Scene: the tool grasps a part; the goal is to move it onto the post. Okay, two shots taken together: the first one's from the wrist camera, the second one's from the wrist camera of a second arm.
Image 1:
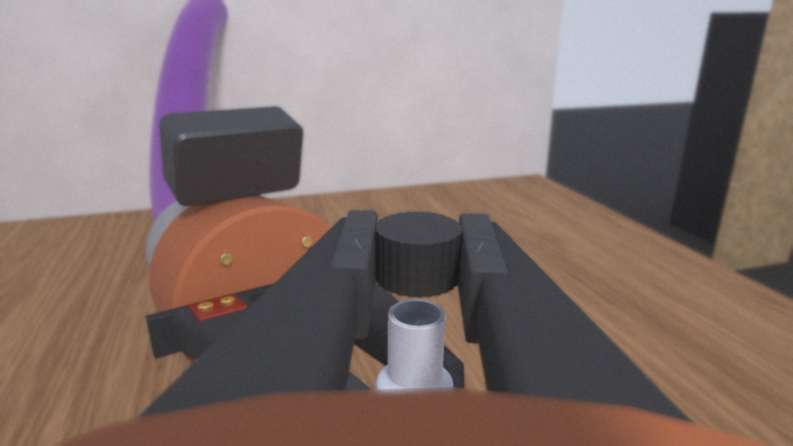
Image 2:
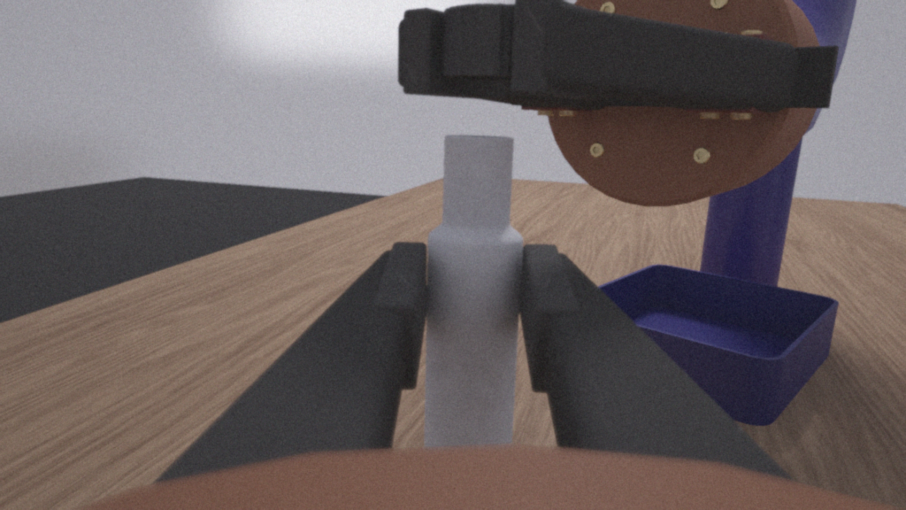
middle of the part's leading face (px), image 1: [417, 276]
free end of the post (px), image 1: [416, 312]
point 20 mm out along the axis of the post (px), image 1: [419, 237]
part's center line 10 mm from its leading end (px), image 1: [418, 236]
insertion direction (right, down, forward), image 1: [-0.01, 0.92, 0.39]
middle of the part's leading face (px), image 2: [490, 78]
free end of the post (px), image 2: [479, 136]
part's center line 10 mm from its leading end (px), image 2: [492, 24]
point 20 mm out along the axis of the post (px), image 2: [483, 30]
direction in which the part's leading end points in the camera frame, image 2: [-0.03, 0.97, 0.23]
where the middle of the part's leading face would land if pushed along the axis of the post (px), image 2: [488, 136]
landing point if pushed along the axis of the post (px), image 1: [416, 319]
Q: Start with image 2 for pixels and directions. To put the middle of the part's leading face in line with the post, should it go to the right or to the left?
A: left
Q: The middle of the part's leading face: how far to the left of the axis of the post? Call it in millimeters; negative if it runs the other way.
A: -2
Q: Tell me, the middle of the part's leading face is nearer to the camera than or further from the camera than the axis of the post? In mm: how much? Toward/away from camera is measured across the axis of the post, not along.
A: further, 2 mm
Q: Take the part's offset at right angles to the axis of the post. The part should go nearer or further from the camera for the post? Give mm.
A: Nearer, 2 mm.
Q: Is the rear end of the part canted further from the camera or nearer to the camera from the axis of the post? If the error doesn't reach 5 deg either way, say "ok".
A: ok
